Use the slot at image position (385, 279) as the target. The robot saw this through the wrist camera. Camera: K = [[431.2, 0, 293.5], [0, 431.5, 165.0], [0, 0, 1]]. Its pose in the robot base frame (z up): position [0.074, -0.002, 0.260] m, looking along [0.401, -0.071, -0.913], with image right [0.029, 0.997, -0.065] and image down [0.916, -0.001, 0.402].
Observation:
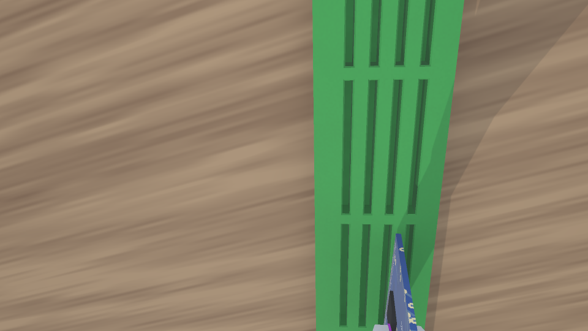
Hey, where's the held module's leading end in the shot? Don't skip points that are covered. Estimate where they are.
[391, 285]
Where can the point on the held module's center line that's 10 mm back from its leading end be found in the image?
[393, 306]
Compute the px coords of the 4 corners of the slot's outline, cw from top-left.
[385, 225], [392, 225], [385, 327], [378, 327]
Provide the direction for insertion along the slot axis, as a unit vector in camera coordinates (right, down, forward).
[0.06, -0.40, 0.91]
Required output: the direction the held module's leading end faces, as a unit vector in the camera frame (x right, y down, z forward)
[0.13, -0.41, 0.90]
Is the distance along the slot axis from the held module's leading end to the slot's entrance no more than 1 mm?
yes
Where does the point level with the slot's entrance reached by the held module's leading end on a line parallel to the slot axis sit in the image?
[391, 284]
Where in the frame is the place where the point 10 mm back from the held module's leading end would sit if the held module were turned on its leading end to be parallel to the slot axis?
[395, 306]
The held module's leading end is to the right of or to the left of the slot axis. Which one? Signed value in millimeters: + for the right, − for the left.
1.5
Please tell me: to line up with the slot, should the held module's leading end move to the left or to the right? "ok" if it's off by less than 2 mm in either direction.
ok
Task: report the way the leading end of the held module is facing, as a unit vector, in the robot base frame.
[-0.01, 0.07, -1.00]
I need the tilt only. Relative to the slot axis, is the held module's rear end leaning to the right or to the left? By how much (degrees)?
4° left
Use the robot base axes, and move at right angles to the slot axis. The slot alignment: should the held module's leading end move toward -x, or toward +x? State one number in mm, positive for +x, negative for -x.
-2.2
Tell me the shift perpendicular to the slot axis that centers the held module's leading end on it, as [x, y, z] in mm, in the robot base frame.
[-2.2, -2.1, 0.0]
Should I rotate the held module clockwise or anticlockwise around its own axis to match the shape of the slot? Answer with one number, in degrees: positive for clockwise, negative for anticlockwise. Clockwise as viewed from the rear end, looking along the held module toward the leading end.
-3
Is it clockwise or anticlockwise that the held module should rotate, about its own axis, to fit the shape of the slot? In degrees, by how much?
3° anticlockwise
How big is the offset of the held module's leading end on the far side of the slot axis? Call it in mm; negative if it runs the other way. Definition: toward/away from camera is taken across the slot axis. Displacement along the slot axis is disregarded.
2.6
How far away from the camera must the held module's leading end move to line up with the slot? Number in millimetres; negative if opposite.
-2.6
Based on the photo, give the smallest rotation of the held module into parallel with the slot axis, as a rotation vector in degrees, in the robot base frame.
[-4, 0, 0]
